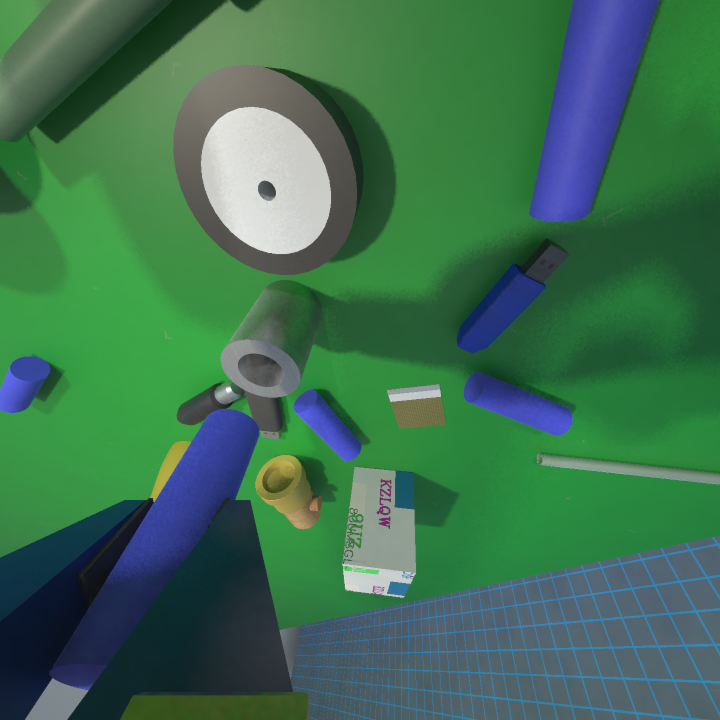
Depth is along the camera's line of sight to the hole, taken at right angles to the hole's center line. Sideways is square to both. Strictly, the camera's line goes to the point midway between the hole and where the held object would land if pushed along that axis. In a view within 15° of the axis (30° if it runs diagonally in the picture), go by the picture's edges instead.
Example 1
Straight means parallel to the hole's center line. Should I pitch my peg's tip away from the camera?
No.
